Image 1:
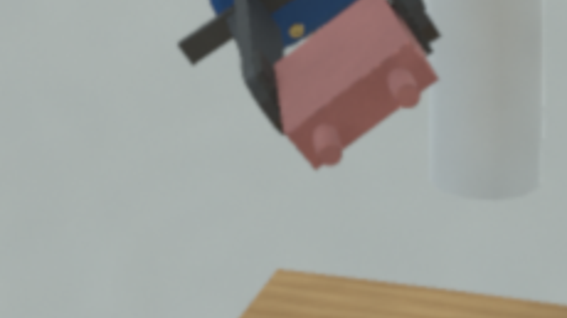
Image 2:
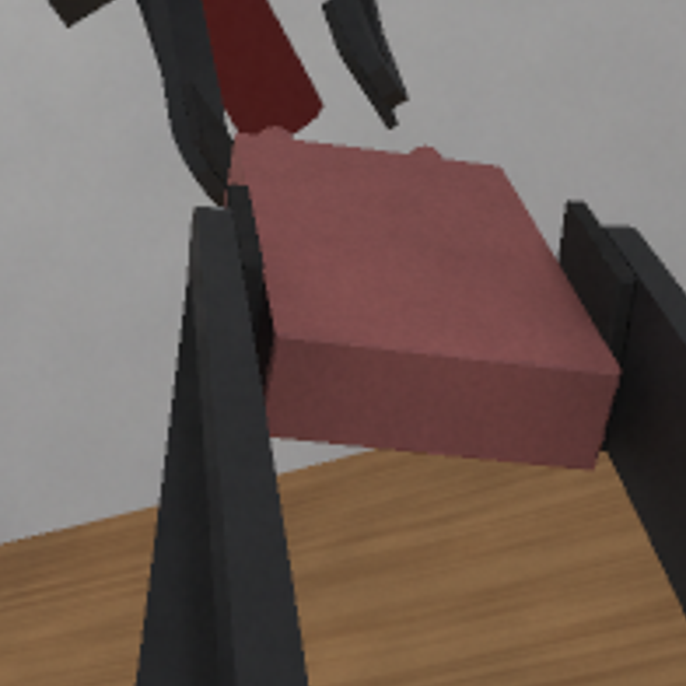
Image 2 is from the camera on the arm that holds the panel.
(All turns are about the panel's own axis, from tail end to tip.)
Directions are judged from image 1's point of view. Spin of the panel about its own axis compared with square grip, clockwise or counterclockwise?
counterclockwise
